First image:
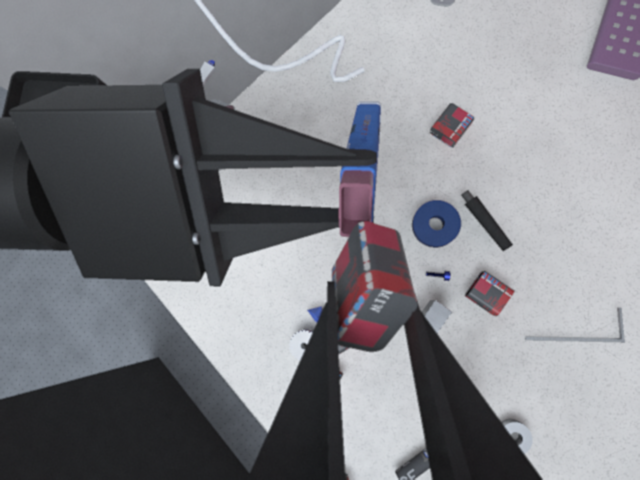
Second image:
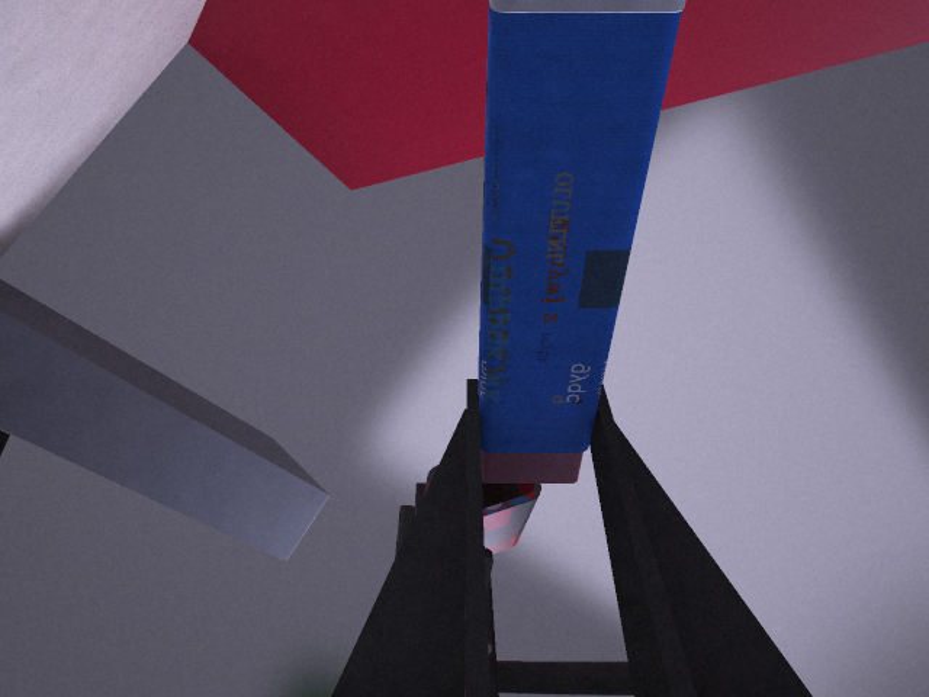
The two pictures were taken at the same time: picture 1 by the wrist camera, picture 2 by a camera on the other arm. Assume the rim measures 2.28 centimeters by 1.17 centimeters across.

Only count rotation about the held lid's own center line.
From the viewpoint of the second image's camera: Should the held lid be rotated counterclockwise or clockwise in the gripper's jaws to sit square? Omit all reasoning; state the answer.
Clockwise
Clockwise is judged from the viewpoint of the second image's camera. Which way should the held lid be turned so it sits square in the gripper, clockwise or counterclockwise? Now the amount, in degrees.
Clockwise, 20°
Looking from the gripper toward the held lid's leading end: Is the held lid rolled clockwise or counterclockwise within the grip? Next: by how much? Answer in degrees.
Clockwise, 20°
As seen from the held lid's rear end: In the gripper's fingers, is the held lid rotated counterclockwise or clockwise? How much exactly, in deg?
Clockwise, 20°
